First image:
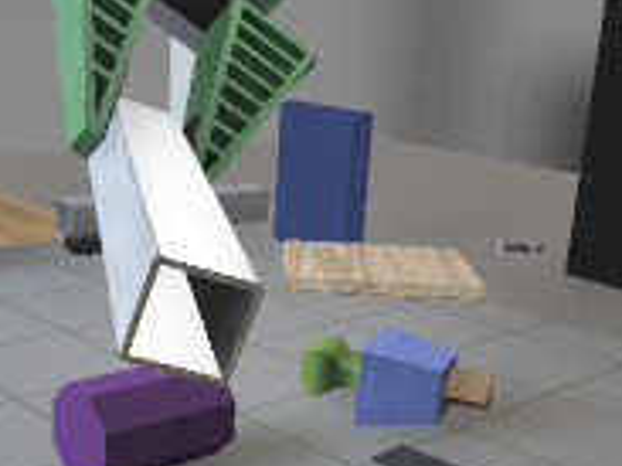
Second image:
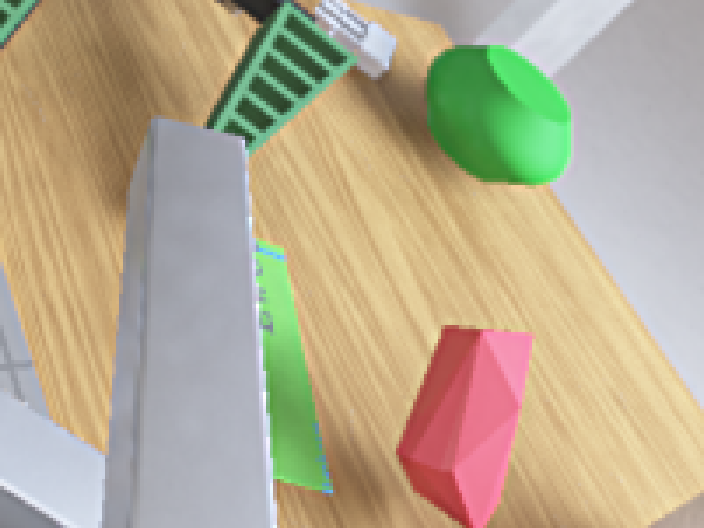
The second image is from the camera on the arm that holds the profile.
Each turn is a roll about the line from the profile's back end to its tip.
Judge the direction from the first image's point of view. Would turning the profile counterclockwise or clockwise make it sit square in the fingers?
Clockwise
